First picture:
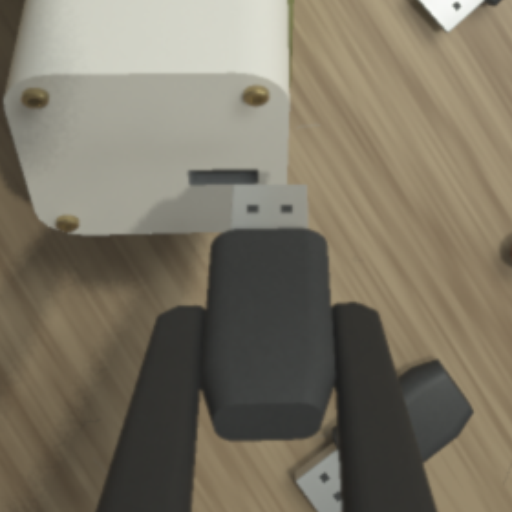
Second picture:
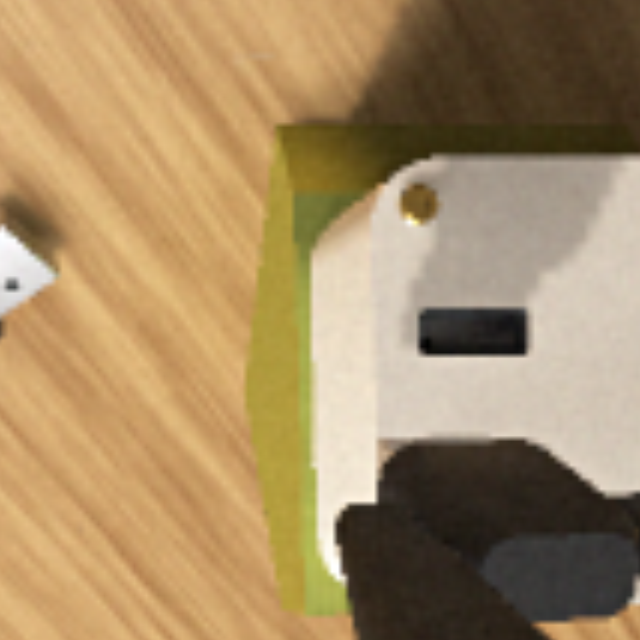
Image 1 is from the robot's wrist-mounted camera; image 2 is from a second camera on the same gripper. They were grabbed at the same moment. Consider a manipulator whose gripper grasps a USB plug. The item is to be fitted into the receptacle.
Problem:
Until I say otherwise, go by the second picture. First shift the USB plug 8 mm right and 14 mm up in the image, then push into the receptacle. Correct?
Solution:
Not yet. Tilt the USB plug's rear end 15.6° up in the image, pivoting on its tip. Then make that move, and push it straight in.
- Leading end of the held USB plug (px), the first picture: [269, 193]
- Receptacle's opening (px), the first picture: [223, 177]
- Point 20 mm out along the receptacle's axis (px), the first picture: [220, 282]
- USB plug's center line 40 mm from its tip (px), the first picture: [267, 414]
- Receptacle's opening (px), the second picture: [475, 332]
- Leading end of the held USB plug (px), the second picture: [433, 457]
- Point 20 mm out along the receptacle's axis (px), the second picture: [528, 314]
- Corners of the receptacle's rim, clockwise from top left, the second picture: [418, 309], [528, 308], [530, 354], [420, 356]
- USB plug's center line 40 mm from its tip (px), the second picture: [556, 574]
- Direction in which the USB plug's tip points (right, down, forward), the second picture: [-0.01, -0.19, 0.98]
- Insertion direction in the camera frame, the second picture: [0.01, 0.08, 1.00]
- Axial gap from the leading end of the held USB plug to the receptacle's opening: 12 mm
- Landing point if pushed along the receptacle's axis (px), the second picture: [406, 460]
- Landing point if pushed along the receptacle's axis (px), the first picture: [269, 132]
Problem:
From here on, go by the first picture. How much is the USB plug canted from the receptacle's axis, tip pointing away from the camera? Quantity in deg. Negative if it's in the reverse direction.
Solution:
15.6
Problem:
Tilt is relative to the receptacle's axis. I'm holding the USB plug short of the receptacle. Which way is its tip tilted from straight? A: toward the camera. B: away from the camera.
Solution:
B
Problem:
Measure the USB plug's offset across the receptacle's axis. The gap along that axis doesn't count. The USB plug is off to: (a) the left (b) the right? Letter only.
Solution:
b
